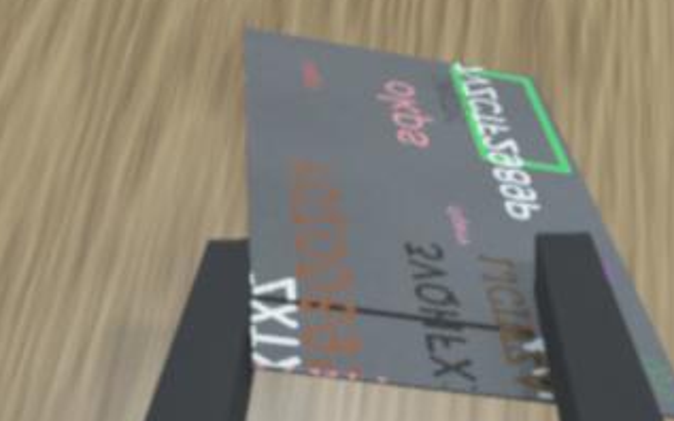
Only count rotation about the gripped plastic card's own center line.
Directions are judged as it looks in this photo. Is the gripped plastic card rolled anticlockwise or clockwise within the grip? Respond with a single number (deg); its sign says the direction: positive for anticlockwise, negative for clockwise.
-15
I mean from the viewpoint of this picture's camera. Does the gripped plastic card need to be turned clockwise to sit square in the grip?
no
